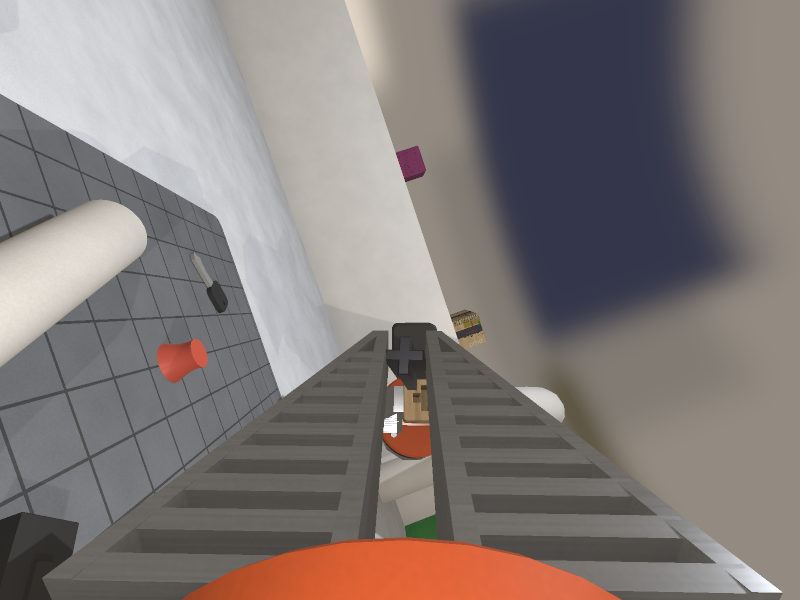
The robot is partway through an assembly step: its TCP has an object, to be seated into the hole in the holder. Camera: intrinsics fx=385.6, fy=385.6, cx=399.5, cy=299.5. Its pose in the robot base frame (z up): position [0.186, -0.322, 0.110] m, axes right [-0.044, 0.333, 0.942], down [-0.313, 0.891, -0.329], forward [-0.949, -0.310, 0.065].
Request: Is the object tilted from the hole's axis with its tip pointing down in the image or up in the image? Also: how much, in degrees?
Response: 1° up

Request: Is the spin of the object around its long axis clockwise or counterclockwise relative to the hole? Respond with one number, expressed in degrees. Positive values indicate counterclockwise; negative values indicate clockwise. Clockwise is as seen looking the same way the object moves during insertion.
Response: -2

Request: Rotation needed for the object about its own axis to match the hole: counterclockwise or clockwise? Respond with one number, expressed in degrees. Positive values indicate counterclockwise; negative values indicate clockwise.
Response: 2

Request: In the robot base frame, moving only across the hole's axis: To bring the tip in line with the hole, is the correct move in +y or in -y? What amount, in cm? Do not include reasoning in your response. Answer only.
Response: 0.49 cm +y

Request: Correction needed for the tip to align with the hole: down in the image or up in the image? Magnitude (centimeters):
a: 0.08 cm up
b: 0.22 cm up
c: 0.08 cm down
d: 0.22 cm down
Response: d

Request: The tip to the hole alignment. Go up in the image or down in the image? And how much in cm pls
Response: 0.22 cm down

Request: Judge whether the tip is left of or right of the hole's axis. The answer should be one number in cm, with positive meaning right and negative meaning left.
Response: -0.85

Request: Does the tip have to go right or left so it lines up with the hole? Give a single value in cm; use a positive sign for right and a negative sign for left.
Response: 0.85

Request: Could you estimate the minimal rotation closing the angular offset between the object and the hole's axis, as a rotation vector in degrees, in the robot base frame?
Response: [0, -6, 1]

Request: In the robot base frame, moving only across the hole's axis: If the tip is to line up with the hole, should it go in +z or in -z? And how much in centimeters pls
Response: 0.73 cm +z

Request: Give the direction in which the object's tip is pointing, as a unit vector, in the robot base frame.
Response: [-1.00, 0.05, 0.05]
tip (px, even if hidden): (412, 374)
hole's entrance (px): (425, 397)
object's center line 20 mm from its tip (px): (408, 365)
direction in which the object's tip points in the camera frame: [0.10, 0.35, 0.93]
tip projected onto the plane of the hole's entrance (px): (409, 393)
